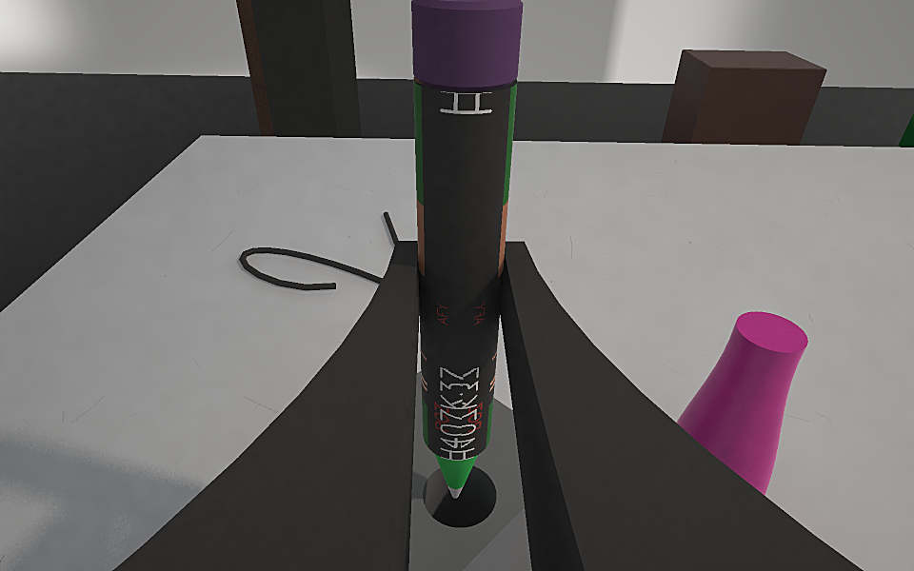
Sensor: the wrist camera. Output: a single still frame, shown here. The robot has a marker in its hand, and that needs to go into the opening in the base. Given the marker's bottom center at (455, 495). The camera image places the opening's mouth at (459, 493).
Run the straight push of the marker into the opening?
Yes. It's lined up and straight, so guide it straight in.
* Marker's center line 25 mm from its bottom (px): (456, 439)
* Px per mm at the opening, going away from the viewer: 2.9
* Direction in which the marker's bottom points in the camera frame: [-0.02, 0.83, 0.56]

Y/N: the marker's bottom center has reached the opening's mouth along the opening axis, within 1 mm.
Yes
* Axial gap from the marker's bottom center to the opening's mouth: 0.2 mm
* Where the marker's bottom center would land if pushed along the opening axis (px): (455, 495)
